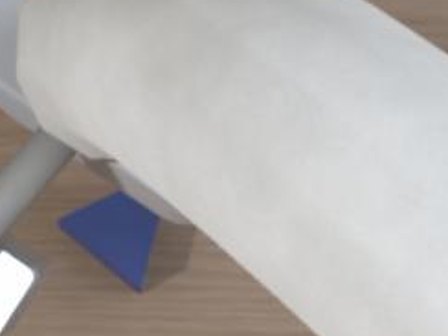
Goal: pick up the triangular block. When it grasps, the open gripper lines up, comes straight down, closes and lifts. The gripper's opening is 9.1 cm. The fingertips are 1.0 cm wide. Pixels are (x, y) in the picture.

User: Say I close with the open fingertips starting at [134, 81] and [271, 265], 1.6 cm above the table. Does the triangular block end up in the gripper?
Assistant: No.
